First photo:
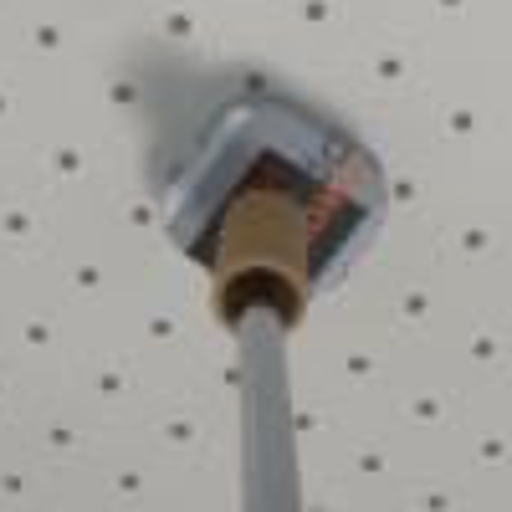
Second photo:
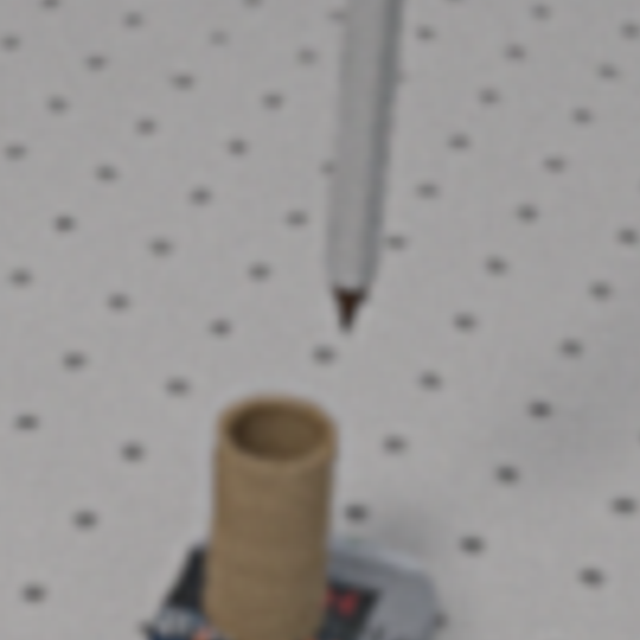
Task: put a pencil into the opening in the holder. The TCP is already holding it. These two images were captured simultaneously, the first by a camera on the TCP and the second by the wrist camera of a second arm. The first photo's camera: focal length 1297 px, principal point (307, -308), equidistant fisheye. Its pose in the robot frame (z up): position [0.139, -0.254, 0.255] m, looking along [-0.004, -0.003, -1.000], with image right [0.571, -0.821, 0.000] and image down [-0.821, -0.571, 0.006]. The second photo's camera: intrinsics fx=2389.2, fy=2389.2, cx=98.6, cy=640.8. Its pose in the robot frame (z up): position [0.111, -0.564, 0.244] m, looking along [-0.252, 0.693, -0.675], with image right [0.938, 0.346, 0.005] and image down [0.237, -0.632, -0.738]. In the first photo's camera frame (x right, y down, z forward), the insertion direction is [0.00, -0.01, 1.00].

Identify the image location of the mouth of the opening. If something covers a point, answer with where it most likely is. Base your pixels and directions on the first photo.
(259, 301)
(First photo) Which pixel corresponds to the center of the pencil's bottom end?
(257, 296)
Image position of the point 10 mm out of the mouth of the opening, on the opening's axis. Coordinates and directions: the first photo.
(257, 327)
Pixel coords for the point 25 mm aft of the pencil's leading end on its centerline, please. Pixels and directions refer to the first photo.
(263, 374)
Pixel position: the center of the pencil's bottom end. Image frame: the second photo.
(345, 332)
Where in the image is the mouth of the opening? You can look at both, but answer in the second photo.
(276, 431)
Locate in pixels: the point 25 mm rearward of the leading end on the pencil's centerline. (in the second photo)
(359, 178)
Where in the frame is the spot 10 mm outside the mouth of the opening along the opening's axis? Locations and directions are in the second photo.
(280, 371)
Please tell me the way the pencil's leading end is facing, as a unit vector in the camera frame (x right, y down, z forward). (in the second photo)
[0.01, 0.69, 0.73]
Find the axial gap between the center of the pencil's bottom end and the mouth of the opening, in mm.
15.1
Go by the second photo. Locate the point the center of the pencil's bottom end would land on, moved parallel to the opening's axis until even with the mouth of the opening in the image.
(337, 422)
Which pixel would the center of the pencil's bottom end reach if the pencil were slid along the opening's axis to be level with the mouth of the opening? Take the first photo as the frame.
(260, 258)
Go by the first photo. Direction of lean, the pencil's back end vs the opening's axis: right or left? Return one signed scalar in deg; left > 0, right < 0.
-4
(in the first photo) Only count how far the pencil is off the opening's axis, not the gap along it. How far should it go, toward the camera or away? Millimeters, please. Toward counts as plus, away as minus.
-8.7 mm
